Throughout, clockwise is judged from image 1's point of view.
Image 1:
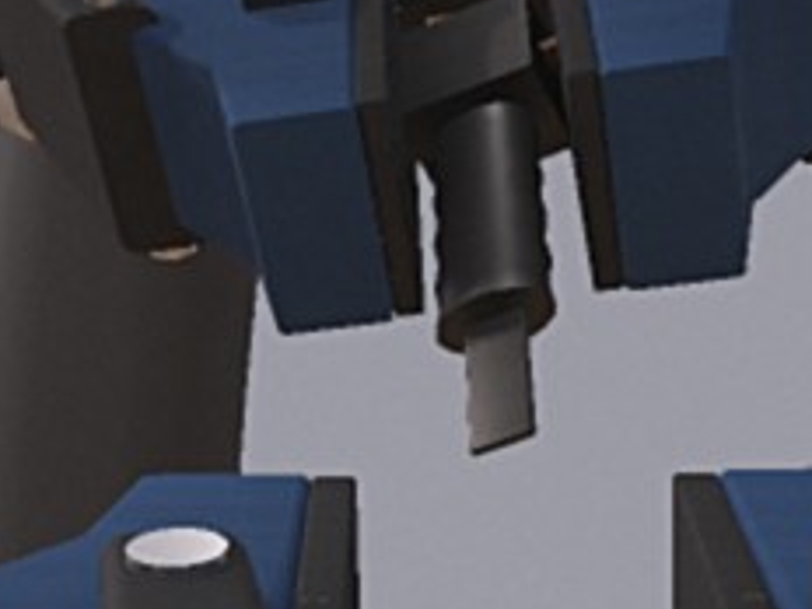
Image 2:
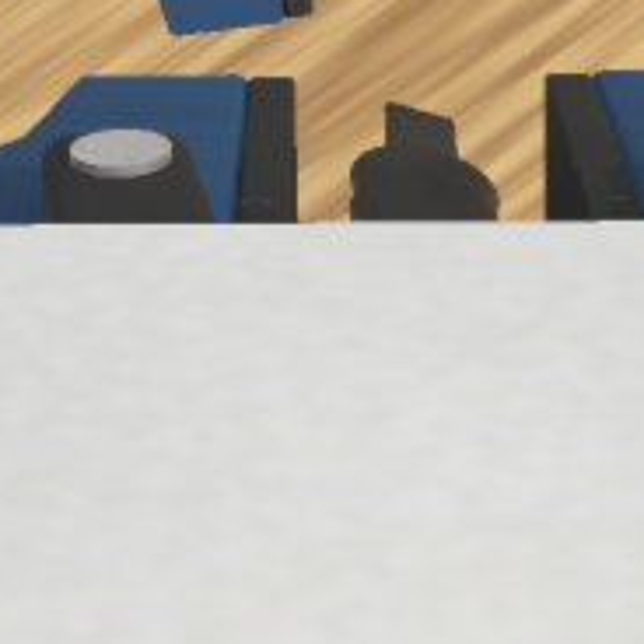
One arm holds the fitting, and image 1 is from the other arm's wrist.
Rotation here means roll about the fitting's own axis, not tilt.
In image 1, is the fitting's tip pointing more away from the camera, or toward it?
Toward
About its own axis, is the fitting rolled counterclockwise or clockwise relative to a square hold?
Counterclockwise
